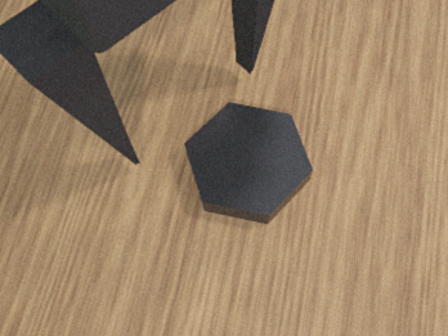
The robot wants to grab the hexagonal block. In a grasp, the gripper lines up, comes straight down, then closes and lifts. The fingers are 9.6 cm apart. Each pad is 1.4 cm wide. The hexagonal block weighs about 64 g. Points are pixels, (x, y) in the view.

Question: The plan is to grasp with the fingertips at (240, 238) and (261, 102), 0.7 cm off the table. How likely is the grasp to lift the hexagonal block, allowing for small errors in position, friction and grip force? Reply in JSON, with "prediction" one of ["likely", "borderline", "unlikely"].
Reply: {"prediction": "likely"}
